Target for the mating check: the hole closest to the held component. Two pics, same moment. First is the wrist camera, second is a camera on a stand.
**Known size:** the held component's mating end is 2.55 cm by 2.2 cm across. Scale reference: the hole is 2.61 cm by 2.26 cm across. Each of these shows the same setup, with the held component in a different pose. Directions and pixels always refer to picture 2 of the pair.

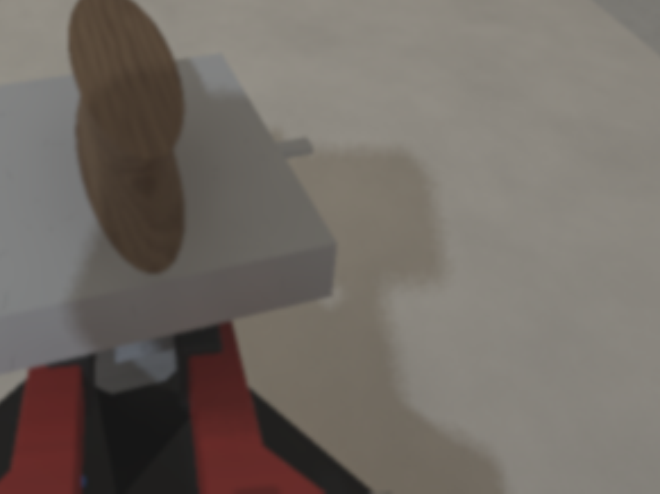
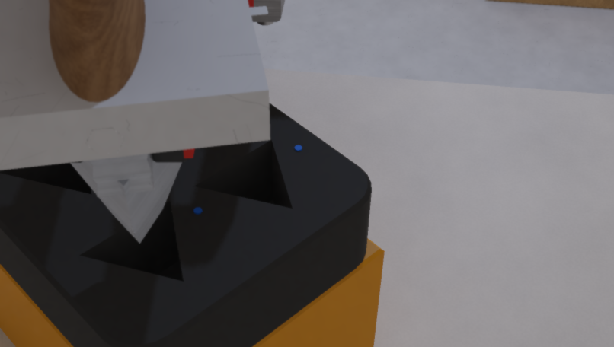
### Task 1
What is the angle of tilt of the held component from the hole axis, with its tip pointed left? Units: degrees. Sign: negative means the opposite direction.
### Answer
0
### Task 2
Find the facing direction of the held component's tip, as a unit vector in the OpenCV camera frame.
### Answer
[-0.02, 0.71, 0.70]

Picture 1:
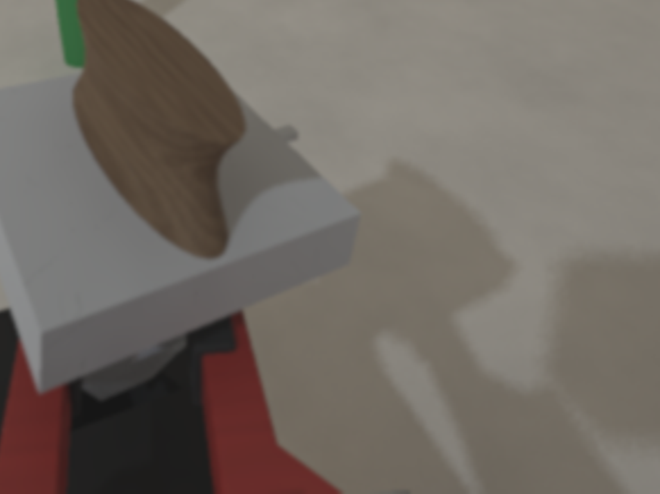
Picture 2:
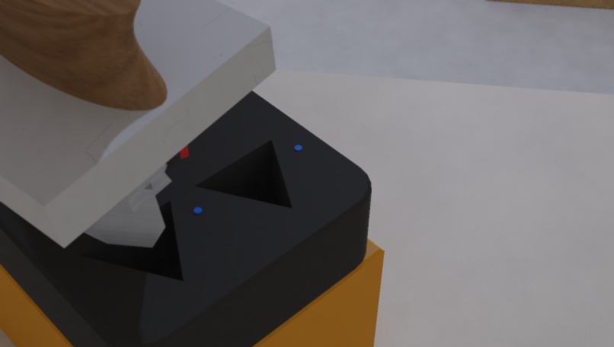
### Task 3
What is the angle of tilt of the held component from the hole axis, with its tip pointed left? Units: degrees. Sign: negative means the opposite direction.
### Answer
-6
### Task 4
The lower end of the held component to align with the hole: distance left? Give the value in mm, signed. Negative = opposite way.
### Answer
-2
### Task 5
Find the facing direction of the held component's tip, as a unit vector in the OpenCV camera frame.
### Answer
[0.06, 0.66, 0.75]

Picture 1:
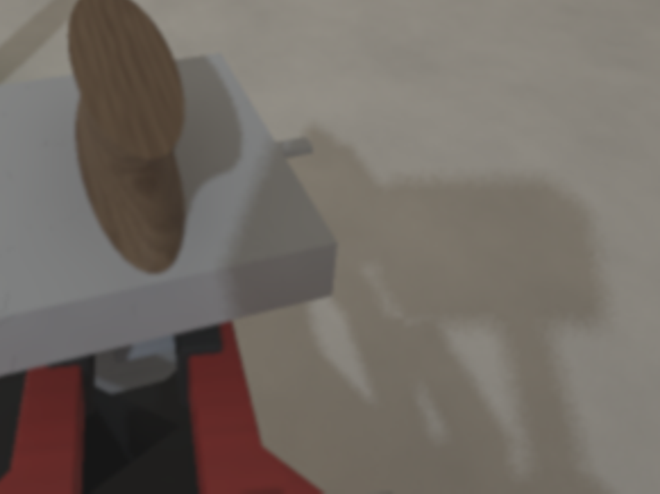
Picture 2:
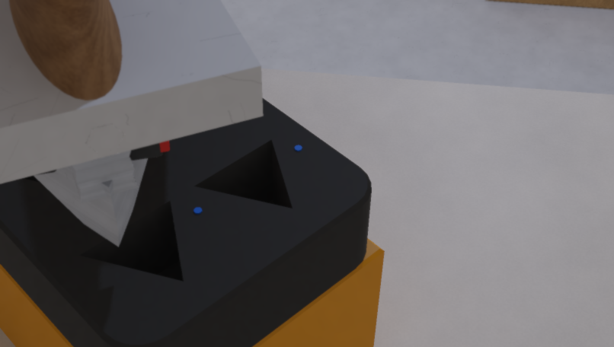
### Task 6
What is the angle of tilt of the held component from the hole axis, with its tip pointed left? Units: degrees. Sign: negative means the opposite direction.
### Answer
0
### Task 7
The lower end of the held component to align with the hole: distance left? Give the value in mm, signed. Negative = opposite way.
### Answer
-6
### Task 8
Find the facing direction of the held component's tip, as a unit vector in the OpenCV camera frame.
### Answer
[-0.02, 0.71, 0.70]

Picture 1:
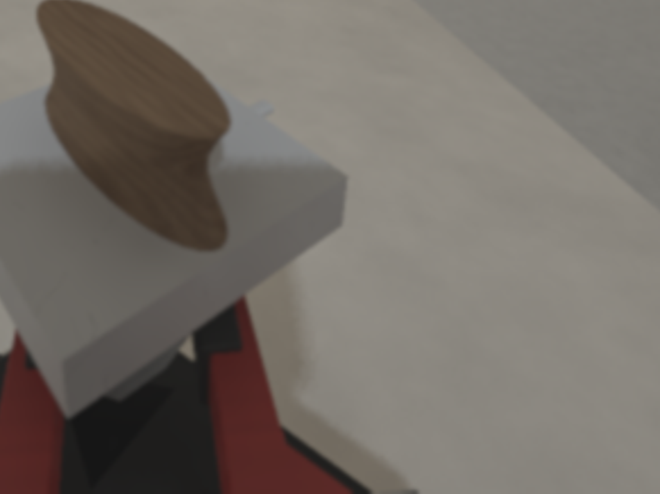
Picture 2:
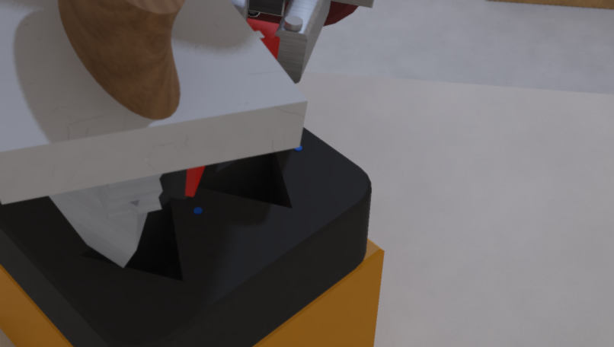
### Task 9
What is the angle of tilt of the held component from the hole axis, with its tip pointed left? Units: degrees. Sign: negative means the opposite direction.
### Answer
9
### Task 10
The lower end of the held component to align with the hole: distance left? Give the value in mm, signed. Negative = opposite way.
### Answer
-7
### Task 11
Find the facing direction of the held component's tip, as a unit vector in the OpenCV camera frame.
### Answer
[-0.16, 0.75, 0.64]
